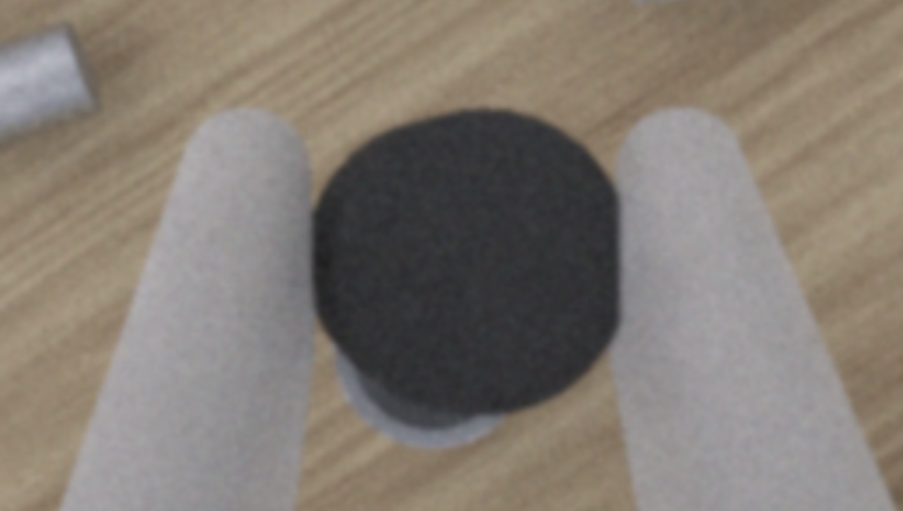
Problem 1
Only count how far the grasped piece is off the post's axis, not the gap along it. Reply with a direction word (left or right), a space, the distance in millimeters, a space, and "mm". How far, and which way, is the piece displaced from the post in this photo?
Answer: right 0.7 mm

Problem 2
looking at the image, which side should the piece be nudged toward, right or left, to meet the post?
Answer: left

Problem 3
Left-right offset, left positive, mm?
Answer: -0.7 mm

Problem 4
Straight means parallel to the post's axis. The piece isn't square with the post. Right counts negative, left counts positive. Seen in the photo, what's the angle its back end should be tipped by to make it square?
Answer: 12°

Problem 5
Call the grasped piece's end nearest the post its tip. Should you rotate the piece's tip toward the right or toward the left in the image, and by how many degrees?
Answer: Toward the right, 12°

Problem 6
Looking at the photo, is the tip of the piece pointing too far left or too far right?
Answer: It's pointing too far left.

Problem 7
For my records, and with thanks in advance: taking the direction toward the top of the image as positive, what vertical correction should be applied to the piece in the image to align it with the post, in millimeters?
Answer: -6.8 mm

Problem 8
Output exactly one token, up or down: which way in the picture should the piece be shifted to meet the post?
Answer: down
